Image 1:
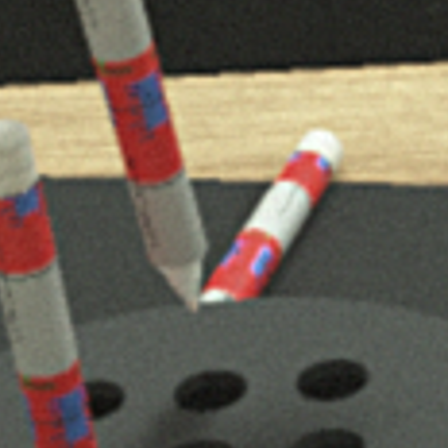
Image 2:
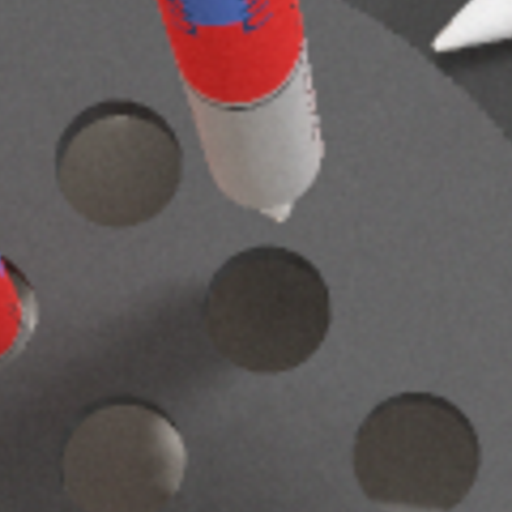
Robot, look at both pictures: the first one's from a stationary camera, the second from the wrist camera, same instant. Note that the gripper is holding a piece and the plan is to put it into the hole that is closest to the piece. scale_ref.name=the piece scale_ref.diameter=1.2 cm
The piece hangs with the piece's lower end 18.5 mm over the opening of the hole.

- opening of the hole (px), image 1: (210, 390)
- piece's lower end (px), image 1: (194, 309)
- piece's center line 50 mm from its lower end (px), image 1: (140, 114)
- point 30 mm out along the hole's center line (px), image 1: (188, 273)
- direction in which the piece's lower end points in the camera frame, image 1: [0.10, 0.81, 0.57]
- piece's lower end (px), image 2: (280, 216)
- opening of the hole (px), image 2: (267, 309)
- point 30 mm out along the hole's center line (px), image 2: (258, 200)
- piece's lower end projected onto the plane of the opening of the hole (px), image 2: (283, 282)
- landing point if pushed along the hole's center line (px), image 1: (207, 381)
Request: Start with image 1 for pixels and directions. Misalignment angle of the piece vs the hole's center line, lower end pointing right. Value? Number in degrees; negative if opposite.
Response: +4
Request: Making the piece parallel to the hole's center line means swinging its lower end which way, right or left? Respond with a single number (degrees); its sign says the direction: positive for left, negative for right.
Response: +4
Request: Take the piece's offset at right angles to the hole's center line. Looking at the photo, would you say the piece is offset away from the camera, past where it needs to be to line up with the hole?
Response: Yes
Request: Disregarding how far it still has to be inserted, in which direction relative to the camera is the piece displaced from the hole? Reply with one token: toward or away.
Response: away
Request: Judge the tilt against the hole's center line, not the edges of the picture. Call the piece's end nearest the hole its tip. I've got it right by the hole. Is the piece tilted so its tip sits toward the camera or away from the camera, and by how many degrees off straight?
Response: Tip away from the camera, 3°
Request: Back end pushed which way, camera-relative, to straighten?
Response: Away from the camera.
